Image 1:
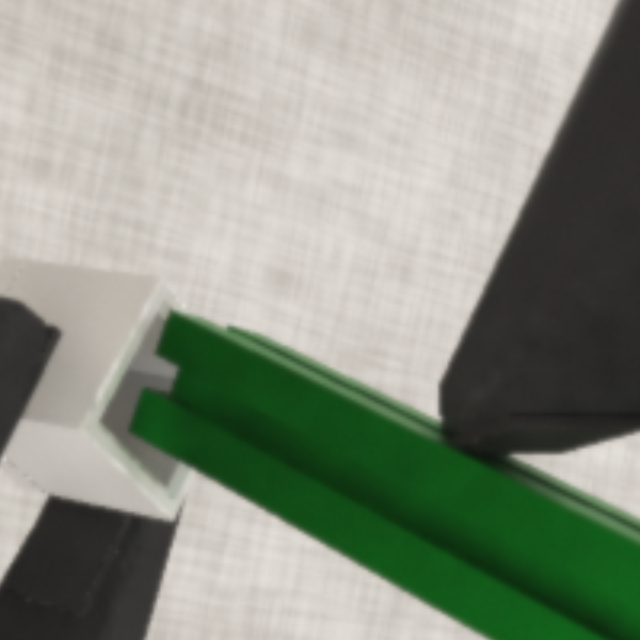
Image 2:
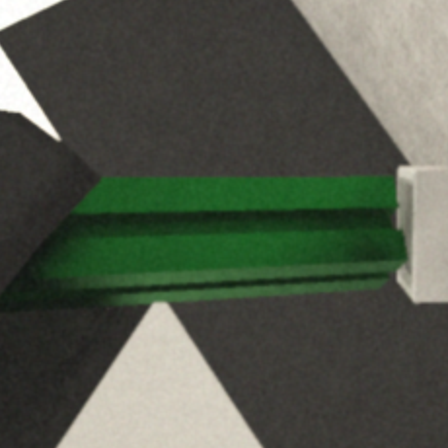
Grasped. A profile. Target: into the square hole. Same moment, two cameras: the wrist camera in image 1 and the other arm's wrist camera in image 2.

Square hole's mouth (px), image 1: (169, 403)
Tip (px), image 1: (195, 380)
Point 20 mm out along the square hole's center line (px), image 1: (308, 427)
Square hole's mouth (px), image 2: (404, 230)
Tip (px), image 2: (386, 234)
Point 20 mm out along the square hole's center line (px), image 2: (285, 230)
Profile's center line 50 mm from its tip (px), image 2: (71, 245)
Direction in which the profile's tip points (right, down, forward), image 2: [0.90, -0.03, 0.44]
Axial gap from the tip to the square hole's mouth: 2.9 mm
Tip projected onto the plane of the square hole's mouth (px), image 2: (402, 234)
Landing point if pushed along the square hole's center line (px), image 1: (176, 377)
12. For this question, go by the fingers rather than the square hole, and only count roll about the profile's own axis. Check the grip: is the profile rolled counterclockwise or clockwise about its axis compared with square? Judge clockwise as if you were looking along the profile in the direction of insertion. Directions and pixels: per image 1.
Clockwise
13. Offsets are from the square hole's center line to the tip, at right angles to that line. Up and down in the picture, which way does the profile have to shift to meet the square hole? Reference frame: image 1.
Down
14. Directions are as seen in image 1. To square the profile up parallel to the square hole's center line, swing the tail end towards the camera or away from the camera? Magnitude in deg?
Away, 8°
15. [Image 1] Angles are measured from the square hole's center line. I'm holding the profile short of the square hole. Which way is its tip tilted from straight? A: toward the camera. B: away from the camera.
B
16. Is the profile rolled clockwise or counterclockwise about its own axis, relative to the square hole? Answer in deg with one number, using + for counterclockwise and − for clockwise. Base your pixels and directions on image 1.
27
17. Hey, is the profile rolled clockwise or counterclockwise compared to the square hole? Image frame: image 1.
Counterclockwise
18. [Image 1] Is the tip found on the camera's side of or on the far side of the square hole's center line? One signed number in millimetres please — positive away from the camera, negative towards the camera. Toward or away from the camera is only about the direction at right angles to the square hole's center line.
0.5
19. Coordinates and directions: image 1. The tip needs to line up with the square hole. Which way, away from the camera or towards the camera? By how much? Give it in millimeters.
Towards, 0.5 mm
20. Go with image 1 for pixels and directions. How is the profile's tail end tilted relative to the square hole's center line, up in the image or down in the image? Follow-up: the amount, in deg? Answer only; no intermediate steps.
Down, 14°
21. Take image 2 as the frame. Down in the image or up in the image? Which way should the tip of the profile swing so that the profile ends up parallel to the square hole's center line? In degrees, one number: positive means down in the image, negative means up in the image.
2
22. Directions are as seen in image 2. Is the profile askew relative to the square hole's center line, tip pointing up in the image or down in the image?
Up
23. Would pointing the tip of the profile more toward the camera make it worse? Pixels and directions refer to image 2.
No
